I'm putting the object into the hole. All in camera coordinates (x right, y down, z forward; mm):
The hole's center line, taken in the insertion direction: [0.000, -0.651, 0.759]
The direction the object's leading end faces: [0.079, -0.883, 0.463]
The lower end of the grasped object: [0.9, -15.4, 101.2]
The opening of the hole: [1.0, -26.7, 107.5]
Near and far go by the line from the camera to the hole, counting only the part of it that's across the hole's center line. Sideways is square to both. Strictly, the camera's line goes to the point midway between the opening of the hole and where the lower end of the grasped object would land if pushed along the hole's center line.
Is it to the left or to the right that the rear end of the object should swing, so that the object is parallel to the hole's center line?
right
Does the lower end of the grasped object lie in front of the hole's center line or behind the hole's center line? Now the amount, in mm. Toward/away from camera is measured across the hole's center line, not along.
4.5 mm behind
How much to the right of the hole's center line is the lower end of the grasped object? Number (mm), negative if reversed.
-0.2
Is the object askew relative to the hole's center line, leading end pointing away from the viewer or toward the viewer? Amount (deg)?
21.7° toward
